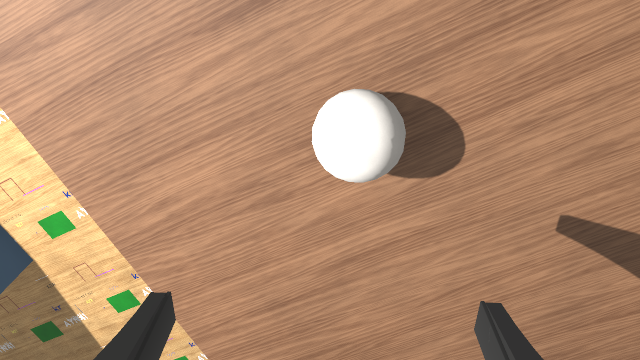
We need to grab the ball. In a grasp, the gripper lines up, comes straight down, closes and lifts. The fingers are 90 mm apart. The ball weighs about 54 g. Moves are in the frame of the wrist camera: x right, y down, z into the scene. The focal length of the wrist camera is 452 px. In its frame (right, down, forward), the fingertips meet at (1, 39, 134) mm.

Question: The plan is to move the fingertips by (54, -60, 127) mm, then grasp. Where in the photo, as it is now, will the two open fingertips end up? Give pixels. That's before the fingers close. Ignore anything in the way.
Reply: (337, 140) and (493, 144)

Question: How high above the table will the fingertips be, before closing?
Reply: 37 mm

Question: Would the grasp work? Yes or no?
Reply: No
